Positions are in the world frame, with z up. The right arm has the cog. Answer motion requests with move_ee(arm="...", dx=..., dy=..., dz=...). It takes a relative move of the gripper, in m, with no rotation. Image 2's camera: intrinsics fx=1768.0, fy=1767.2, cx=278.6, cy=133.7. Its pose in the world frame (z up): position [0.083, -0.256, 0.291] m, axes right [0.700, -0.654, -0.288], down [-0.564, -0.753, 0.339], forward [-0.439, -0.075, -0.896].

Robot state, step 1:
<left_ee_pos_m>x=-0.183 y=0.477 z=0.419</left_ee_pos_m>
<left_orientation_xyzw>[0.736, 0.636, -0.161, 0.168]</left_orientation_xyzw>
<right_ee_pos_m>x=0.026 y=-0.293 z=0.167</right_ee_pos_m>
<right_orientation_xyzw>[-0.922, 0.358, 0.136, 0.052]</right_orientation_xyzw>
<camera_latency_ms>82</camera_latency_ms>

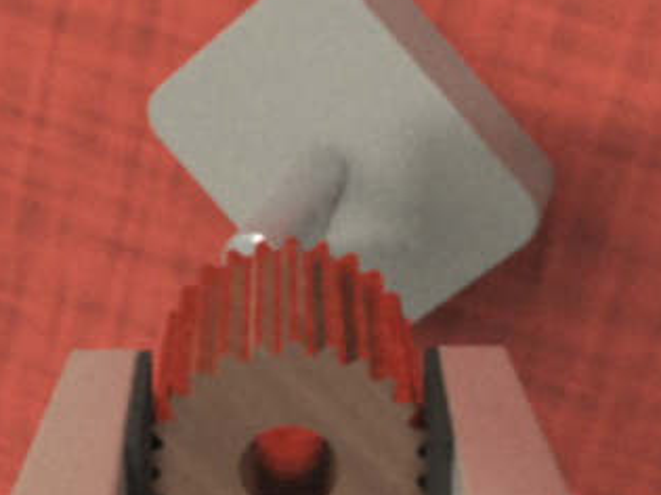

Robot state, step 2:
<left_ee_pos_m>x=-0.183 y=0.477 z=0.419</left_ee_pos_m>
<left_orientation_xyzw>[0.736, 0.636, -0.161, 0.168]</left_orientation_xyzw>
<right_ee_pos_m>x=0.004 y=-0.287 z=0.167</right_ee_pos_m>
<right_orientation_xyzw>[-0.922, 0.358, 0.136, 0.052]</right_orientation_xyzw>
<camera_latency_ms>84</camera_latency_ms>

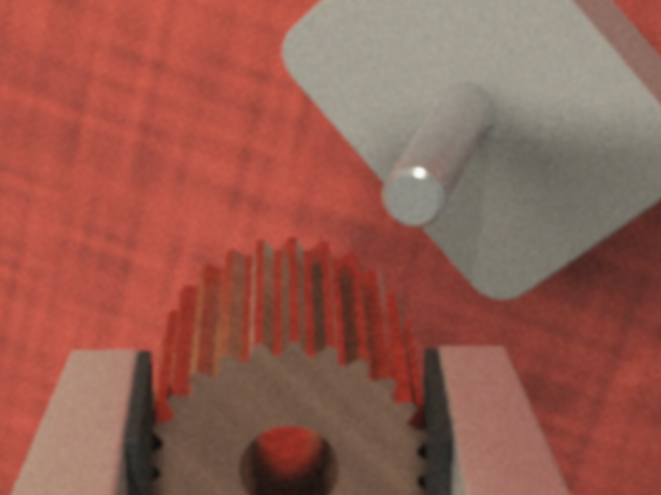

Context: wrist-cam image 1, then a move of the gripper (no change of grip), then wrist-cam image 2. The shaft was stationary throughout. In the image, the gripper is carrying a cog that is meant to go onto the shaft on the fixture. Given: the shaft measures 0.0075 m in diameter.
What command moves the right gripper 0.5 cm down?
move_ee(arm="right", dx=0.000, dy=0.000, dz=-0.005)
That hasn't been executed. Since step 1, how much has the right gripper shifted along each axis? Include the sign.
x=-0.022 y=0.006 z=0.000
